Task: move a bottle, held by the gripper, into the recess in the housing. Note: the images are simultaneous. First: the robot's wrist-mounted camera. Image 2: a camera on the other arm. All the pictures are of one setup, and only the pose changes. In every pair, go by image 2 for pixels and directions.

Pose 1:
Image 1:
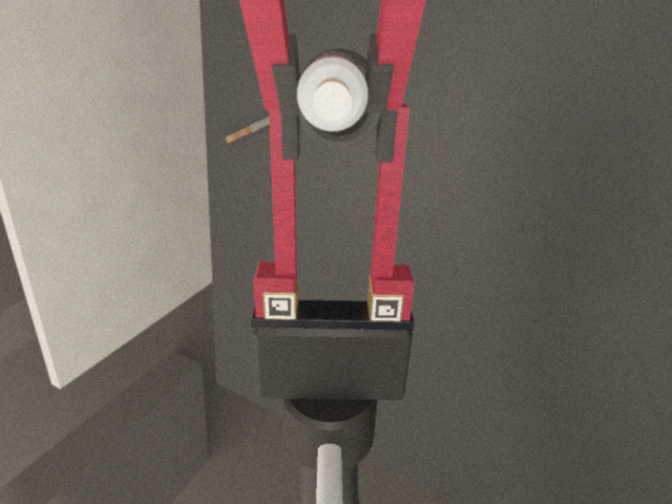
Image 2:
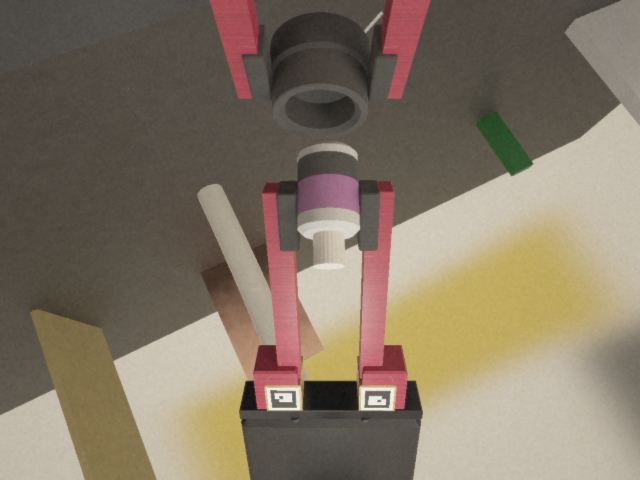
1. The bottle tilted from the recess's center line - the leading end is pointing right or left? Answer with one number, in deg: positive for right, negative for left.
-0.6
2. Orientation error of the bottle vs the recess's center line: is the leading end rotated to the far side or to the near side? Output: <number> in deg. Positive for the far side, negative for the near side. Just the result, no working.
-2.8

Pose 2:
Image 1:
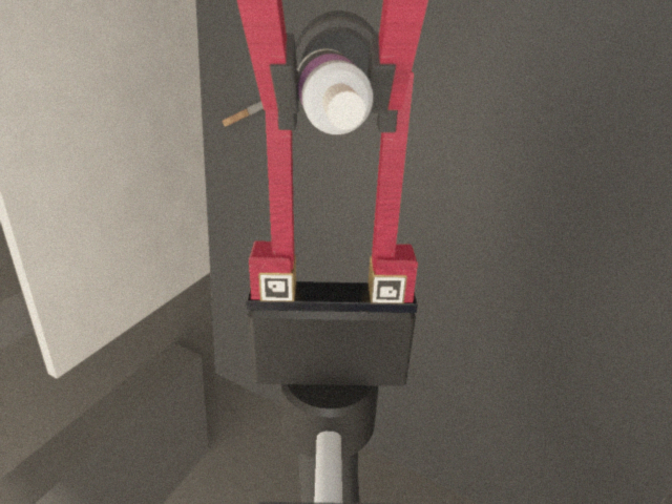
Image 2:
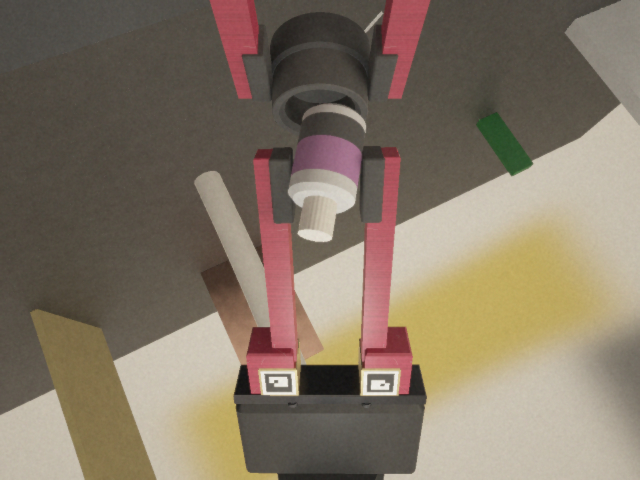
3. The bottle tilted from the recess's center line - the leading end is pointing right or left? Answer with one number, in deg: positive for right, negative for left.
9.1
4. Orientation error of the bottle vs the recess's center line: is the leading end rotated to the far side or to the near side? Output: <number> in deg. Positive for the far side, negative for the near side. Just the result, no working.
1.5
